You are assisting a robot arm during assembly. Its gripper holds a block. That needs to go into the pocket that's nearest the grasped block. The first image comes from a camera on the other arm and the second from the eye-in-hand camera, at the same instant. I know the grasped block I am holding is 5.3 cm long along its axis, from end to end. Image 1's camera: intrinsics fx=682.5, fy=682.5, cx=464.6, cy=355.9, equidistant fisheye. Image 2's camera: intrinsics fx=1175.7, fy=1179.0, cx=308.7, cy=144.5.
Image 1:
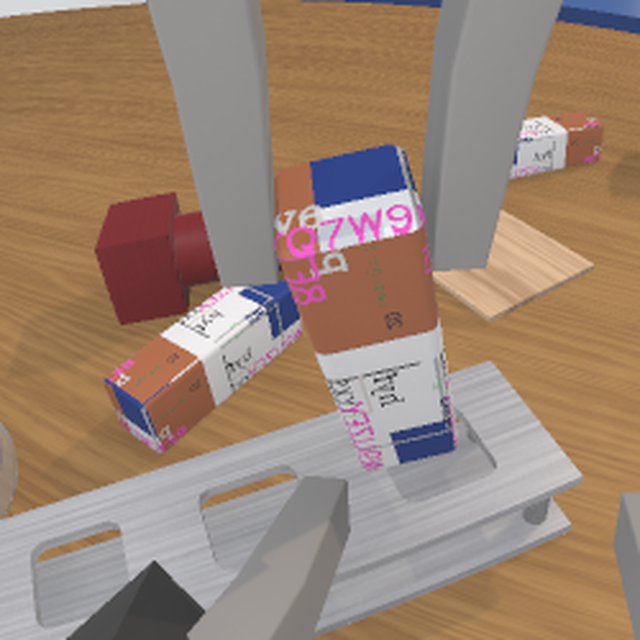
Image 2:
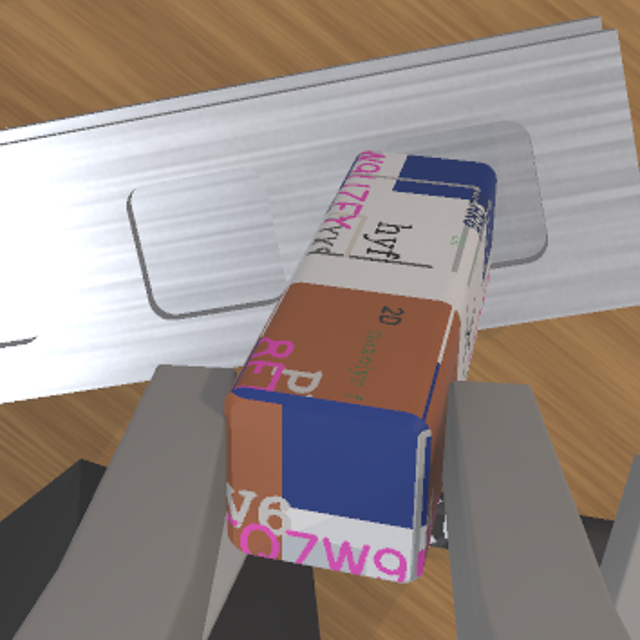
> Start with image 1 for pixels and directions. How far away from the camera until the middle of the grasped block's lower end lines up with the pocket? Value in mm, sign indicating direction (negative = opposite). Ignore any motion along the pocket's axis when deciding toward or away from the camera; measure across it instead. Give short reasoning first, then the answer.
Image 1: tip at (403, 421), pocket at (433, 452)
Image 2: tip at (422, 218), pocket at (465, 201)
Let g be the gap along the axis, d the offset away from image 1's camera, and s the offset to the right in image 1
s ≈ -5.3 mm
In image 1 it looks 5.6 mm out along the axis: 0.65 g + 0.76 d + 0.02 s = 5.6
In image 2 it looks 1.8 mm out along the axis: 0.25 g - 0.93 d + 0.27 s = 1.8
Solving: g = 9.8 mm, d = -0.8 mm
Answer: 0.8
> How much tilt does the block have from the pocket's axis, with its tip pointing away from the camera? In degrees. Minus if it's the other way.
12
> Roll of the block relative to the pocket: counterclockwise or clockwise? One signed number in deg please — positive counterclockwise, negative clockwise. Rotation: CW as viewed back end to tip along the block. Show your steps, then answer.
Across its tip, its midline runs from (360, 431) to (445, 411)
Matched to the pocket, that would run from (363, 440) to (442, 403)
So it's rolled about 14° clockwise
Answer: -14
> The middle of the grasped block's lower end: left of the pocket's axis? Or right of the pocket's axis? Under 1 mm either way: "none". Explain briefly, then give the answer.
Tip at (403, 421), pocket at (433, 452)
Gap along the axis ≈ 9.8 mm
Pushed straight in, it lands at (405, 457)
Its miss has a component of 27.9 px left
Scale that way ≈ 5.27 px/mm
Offset = 27.9 / 5.27 = 5.3 mm
Answer: left
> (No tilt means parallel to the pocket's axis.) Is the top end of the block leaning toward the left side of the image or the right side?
Left side
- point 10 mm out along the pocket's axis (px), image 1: (432, 416)
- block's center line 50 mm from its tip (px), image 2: (330, 472)
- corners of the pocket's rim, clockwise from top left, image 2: (378, 142), (526, 116), (551, 259), (406, 283)
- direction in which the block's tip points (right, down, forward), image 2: [0.24, -0.37, 0.89]
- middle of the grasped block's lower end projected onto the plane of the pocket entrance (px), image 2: (424, 199)
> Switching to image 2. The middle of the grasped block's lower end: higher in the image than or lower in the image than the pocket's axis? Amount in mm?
higher, 0.2 mm
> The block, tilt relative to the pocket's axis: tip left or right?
right
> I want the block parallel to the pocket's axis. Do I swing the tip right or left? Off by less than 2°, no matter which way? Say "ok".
left
